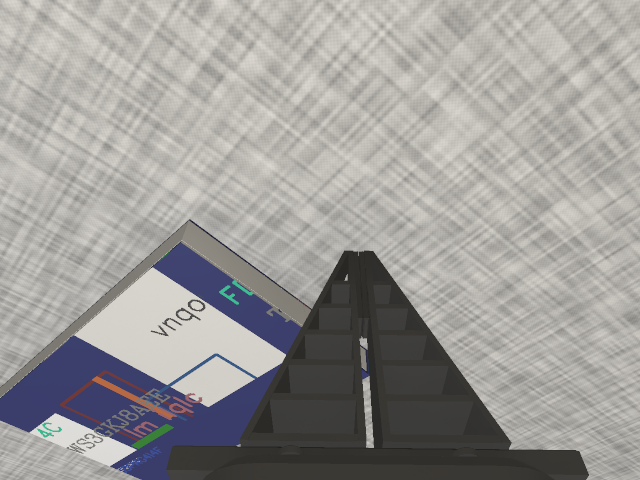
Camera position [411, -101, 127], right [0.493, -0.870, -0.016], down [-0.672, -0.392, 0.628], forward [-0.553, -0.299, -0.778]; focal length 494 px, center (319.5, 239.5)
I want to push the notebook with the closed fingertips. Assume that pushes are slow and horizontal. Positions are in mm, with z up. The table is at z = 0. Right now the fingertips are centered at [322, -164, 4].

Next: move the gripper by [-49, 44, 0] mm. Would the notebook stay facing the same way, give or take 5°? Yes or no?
No

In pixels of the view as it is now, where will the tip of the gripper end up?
[181, 302]

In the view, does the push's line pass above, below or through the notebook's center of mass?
Above it

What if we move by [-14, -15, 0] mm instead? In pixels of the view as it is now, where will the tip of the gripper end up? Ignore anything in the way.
[373, 302]
